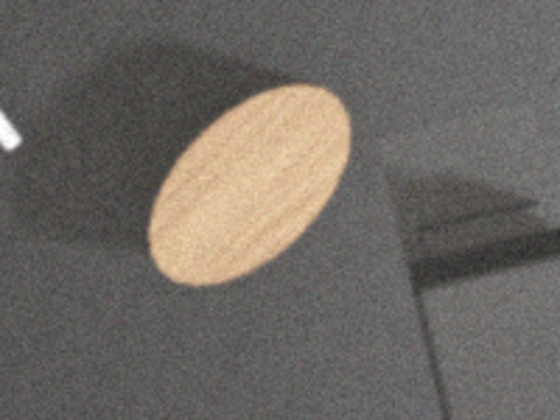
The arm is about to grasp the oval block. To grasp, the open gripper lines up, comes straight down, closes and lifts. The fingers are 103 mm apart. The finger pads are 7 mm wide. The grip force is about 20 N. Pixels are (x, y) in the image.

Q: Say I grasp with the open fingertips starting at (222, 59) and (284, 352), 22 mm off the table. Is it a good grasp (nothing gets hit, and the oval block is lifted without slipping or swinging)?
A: Yes
